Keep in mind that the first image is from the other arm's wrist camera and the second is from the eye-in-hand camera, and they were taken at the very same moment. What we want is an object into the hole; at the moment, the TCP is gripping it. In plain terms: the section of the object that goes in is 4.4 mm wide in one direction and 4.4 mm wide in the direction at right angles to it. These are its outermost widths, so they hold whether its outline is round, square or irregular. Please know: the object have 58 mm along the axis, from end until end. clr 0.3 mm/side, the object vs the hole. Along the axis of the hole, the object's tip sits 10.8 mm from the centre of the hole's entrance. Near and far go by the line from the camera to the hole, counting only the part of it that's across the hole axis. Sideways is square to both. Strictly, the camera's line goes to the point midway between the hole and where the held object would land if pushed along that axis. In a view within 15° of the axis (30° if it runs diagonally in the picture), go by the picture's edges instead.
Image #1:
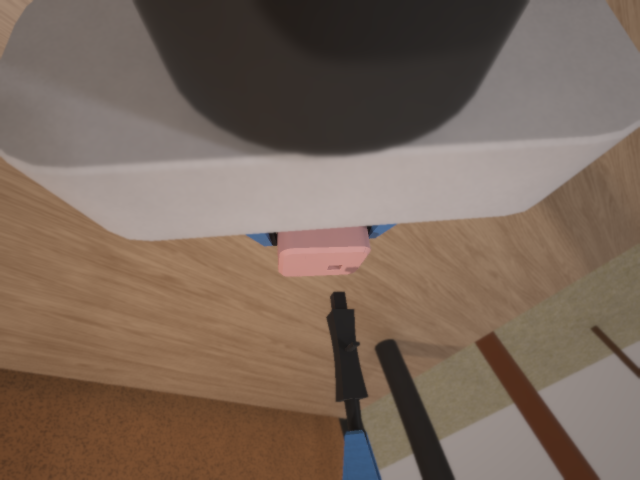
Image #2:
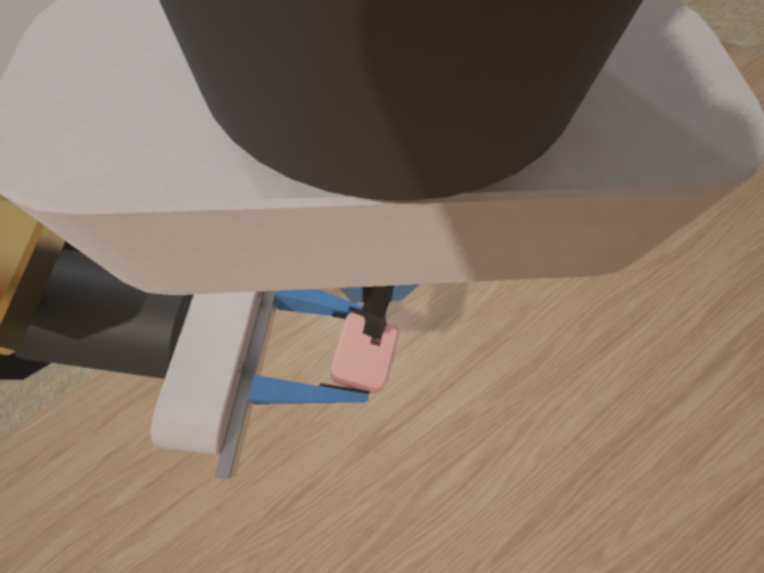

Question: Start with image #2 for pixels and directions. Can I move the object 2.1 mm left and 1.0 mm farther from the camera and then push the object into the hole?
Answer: Not yet. That move goes the wrong way. Tilt the object's tail end 6 degrees right, pivoting on its leading end. Twist it 6 degrees counterclockwise, as seen from its tail end. Move the object 2.1 mm right and 1.0 mm farther from the camera. Then guide it straight in.
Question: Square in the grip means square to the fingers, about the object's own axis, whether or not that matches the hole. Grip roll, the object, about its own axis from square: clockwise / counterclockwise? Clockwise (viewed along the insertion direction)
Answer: Clockwise
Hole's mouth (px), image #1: (334, 267)
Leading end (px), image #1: (337, 293)
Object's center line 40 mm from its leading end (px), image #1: (354, 420)
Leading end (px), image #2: (374, 333)
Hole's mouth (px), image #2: (376, 339)
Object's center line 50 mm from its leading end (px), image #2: (377, 287)
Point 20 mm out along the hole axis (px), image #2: (382, 327)
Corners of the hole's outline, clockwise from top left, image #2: (372, 333), (383, 336), (380, 346), (369, 343)
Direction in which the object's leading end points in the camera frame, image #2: [-0.04, 0.41, 0.91]
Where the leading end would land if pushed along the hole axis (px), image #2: (371, 339)
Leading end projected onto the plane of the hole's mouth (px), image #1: (334, 265)
